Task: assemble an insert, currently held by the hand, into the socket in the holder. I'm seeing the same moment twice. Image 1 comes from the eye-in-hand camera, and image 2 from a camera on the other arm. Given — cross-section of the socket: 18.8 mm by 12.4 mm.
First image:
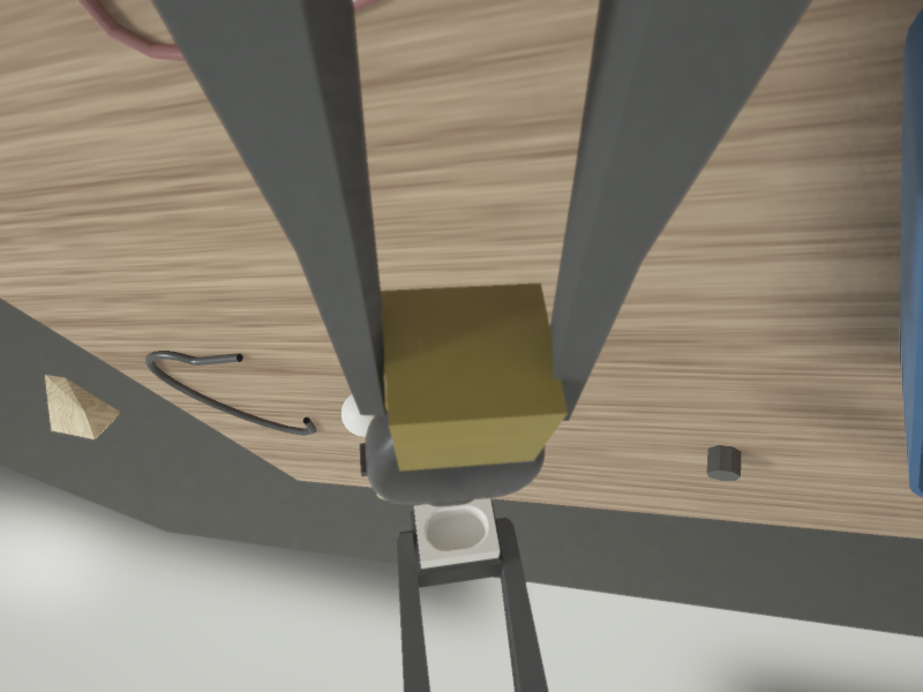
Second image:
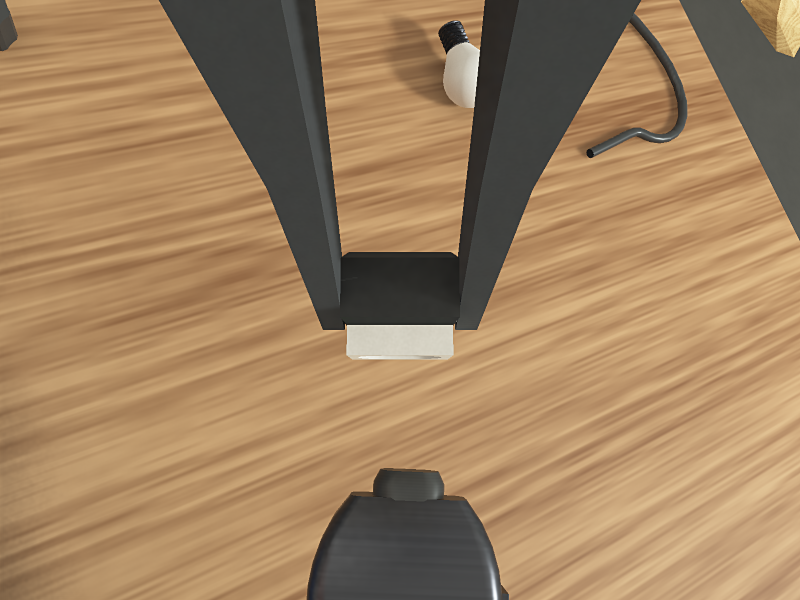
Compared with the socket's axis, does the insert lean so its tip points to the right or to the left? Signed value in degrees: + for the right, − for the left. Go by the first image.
-3.0
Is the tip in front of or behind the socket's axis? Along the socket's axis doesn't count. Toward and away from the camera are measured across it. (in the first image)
behind
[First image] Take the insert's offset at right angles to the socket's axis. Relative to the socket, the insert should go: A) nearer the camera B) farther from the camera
A
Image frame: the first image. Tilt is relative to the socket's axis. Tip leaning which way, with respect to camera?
Away from the camera.
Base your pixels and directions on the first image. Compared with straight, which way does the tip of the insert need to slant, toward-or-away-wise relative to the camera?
Toward the camera
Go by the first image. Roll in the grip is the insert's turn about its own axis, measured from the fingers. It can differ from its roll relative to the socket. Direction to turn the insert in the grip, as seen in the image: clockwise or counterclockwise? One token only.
clockwise
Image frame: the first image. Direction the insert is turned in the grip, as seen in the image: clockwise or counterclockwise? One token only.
counterclockwise
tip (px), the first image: [448, 491]
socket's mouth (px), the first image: [456, 527]
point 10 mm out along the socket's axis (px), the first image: [456, 516]
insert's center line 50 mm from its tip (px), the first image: [460, 411]
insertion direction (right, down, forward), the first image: [-0.02, 0.55, 0.83]
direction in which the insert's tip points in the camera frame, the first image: [-0.07, 0.52, 0.85]
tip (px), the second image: [409, 470]
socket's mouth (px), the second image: [399, 357]
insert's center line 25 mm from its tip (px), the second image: [404, 582]
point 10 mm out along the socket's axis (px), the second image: [399, 399]
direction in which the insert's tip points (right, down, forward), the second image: [0.05, -0.98, 0.19]
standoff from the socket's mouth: 26.5 mm
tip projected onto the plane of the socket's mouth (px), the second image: [409, 357]
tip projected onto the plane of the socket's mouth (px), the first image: [448, 524]
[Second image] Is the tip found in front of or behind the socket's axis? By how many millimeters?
behind, 1.5 mm
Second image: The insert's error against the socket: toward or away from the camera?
Away
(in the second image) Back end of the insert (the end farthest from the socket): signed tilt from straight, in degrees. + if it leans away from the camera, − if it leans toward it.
-2.3°
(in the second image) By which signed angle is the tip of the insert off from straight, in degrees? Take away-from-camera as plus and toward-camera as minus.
+2.3°
